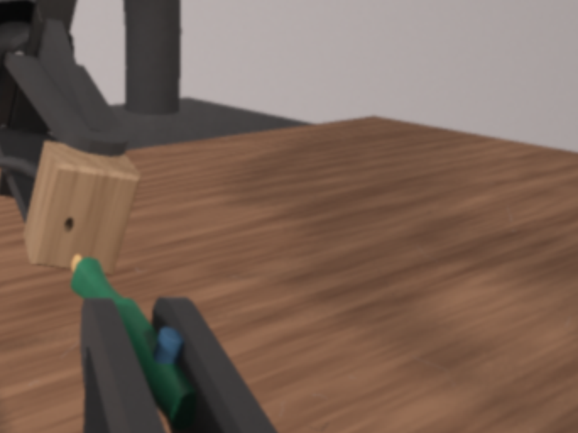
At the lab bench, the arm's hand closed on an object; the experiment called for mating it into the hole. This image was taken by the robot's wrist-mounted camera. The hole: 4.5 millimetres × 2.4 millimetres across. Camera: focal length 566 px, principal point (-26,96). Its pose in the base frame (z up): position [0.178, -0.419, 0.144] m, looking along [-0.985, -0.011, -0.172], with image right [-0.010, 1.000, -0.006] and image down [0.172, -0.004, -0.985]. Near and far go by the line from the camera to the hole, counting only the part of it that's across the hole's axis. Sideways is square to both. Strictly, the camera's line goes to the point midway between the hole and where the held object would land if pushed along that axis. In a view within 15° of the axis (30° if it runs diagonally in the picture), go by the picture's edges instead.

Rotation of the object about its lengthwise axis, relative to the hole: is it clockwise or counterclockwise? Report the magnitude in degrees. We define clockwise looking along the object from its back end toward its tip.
Hard to tell from this view: probably between 25.0 degrees clockwise and 4.0 degrees counterclockwise. A closer look or another angle would help.

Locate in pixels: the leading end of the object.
(75,262)

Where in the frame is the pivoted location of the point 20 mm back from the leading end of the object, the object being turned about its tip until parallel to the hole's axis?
(98,323)

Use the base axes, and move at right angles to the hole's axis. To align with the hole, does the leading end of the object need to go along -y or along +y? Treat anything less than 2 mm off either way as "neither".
+y

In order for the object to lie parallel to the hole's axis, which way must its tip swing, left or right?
Right

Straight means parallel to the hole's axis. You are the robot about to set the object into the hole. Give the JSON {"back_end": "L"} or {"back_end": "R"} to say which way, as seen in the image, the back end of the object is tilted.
{"back_end": "R"}

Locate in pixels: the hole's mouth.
(68,225)

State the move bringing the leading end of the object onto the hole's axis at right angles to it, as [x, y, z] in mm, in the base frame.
[-0.4, 2.7, -2.5]

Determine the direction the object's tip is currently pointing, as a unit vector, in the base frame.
[-0.98, -0.20, 0.04]

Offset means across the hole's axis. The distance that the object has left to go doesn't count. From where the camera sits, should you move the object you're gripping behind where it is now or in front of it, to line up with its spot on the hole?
Behind

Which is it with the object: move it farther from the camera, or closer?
Move it farther from the camera, 3.3 mm.

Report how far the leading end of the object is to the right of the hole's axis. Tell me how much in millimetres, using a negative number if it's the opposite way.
-1.6

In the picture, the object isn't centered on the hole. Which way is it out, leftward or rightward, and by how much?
Leftward, 1.6 mm

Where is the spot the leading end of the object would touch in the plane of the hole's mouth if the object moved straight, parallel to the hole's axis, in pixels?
(58,216)

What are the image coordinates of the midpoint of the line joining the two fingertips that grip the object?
(126,321)

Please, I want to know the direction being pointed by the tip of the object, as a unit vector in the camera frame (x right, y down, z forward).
[-0.19, -0.21, 0.96]

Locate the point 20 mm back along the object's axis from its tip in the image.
(115,316)

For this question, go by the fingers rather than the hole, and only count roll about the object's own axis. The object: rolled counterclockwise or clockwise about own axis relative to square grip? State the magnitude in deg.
Can't tell exactly from this view: somewhere between 21.0 degrees clockwise and 8.0 degrees counterclockwise. I'd look again from closer, or from another side.
